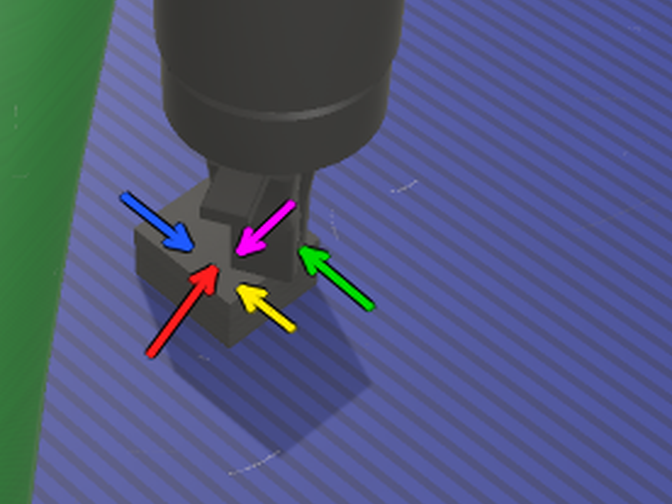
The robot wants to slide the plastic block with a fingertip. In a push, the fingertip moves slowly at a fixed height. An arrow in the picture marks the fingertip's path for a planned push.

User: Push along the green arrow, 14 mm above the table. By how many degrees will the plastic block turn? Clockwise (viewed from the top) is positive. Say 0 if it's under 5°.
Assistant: -22
